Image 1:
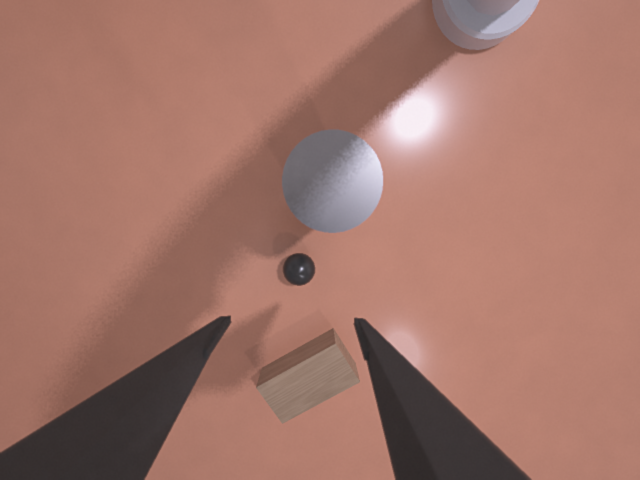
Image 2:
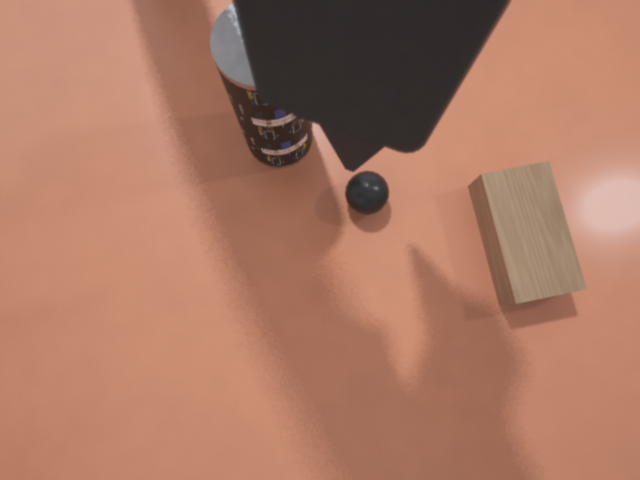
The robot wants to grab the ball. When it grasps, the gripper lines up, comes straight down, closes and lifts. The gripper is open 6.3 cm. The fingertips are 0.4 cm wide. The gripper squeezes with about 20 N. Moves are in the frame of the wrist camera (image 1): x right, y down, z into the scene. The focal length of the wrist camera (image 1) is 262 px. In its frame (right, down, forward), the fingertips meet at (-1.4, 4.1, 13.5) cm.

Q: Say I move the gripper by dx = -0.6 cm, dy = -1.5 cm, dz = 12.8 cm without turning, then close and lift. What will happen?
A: It's held firmly, and lifts cleanly.

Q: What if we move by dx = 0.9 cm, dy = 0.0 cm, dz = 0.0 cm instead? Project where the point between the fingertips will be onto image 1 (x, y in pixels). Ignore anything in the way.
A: (311, 320)

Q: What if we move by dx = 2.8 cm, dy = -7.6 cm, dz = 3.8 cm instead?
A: (341, 187)
